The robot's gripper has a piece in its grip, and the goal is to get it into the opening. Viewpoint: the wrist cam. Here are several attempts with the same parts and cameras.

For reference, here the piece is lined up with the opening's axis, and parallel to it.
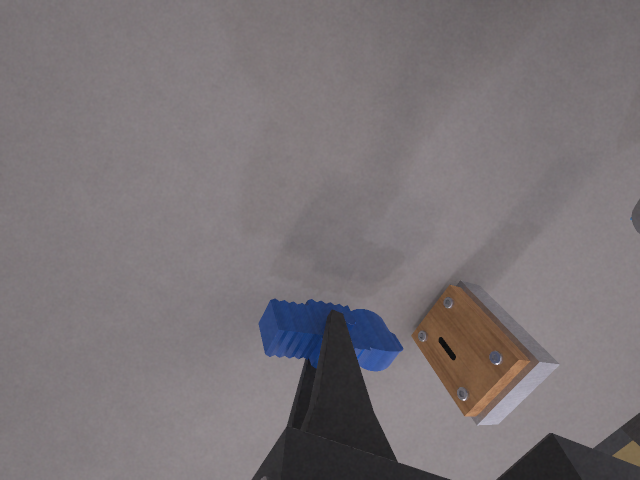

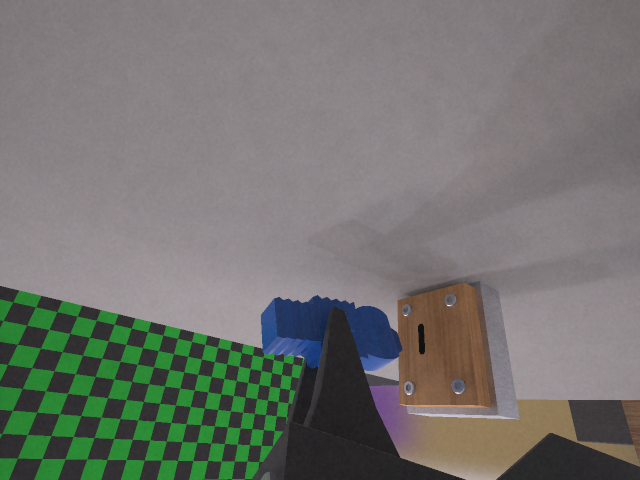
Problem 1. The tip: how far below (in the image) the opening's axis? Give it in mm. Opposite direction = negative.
+3.4

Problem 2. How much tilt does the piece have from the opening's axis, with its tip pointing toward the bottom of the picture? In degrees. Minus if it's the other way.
-7
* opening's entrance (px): [421, 338]

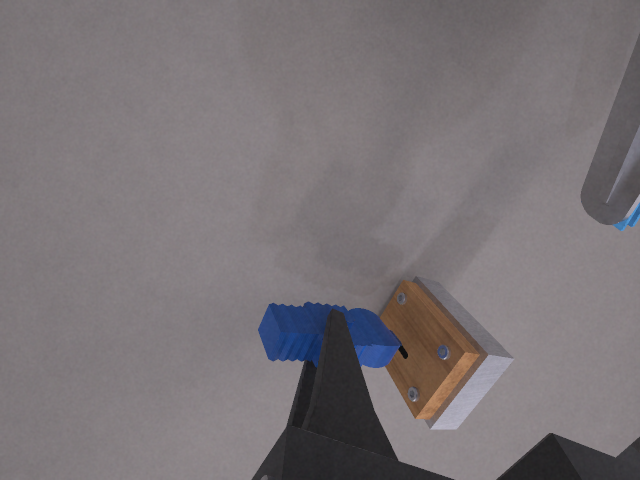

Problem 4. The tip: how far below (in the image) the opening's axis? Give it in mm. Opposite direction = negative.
-2.9

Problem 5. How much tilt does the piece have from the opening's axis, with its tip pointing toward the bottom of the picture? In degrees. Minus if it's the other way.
-4
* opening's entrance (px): [399, 346]

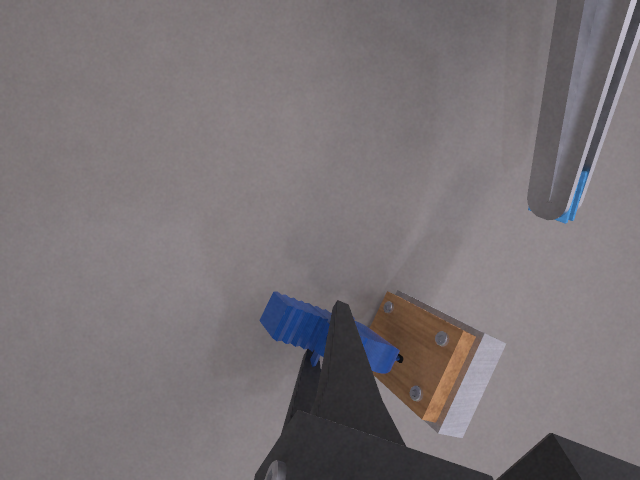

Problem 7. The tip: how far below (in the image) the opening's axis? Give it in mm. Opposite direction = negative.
+0.2

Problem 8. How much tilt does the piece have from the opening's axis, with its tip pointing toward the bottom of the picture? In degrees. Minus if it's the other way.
0
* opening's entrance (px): [393, 353]

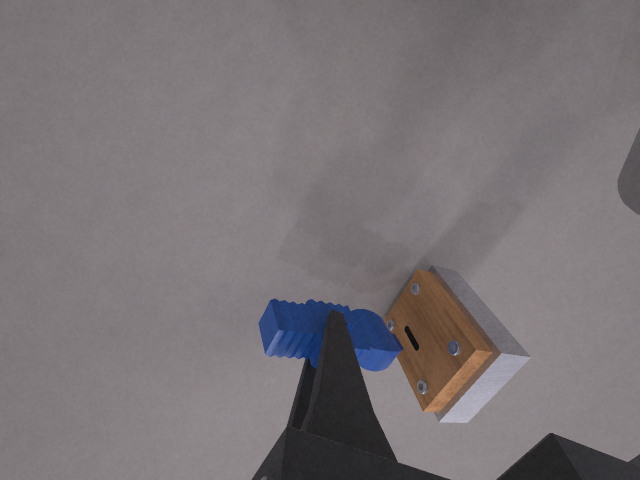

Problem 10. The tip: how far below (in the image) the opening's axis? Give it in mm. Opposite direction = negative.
+2.3

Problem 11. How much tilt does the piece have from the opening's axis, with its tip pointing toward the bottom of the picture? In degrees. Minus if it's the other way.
0
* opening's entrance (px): [411, 337]
